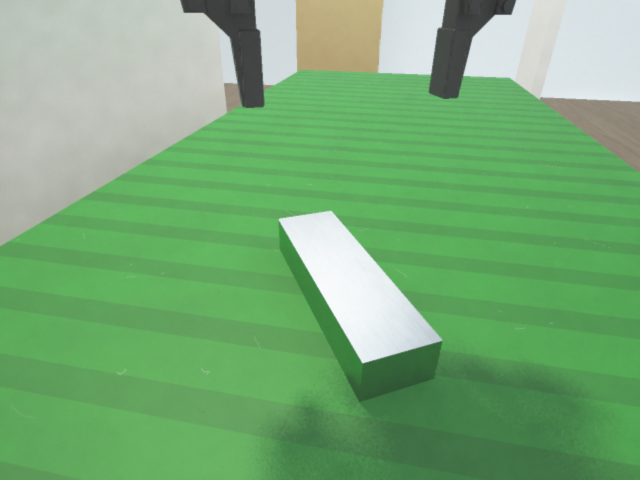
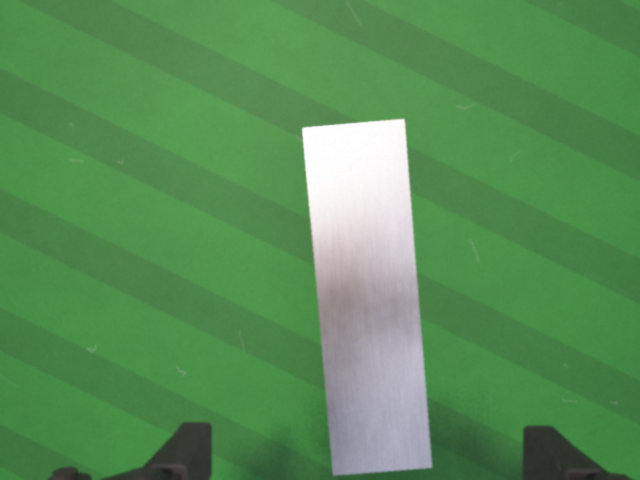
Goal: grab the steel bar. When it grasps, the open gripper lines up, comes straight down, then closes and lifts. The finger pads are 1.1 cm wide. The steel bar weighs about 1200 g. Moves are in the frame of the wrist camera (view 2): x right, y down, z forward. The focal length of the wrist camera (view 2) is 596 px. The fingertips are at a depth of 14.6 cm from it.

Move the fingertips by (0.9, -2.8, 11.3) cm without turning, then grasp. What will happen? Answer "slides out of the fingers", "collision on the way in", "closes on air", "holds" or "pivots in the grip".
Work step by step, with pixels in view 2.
Open fingertips: (278, 294) and (453, 295)
Their height above the table: 1.4 cm
Way in: clear.
The fingers overlap it by 1.3 cm from their tips.
Width at the pads: 4.2 cm
Once gripped, the pads press on it about 5° from head-on.
Weight: about 1200 g
Center of mass: (366, 295), 0.1 cm horizontally from the middle of where it's gripped
The pads can hold that.
Answer: holds

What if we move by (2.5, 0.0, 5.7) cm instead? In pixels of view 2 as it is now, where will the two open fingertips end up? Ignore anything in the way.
(315, 390) and (538, 393)

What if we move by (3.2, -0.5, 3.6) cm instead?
(337, 393) and (587, 395)

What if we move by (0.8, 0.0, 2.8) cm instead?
(258, 415) and (517, 418)
